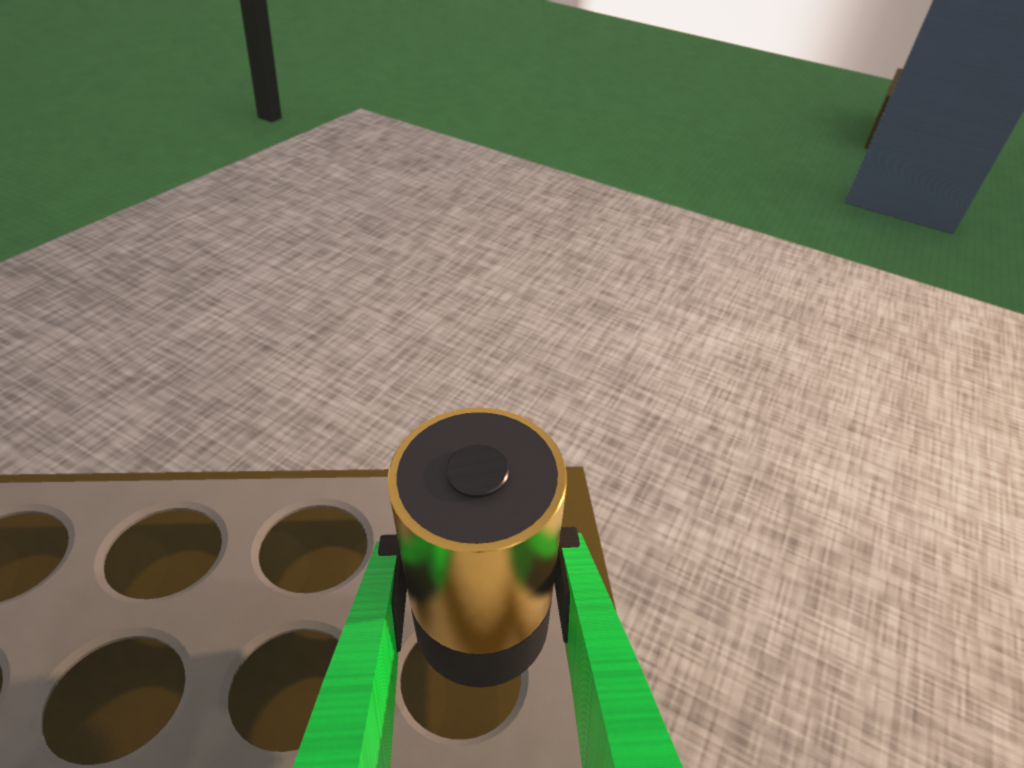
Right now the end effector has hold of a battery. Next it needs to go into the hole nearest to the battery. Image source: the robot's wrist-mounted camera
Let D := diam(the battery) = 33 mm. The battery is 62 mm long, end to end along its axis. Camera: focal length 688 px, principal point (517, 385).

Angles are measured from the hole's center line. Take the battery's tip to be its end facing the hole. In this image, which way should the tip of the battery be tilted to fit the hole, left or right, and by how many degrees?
Left, 4 degrees
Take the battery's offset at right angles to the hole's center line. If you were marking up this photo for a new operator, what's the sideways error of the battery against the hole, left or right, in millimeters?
Right, 4.0 mm
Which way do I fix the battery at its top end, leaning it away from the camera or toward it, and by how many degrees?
Away from the camera, 5°
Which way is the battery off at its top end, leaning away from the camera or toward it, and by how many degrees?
Toward the camera, 5°
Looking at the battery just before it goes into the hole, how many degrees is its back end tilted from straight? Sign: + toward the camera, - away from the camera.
+5°
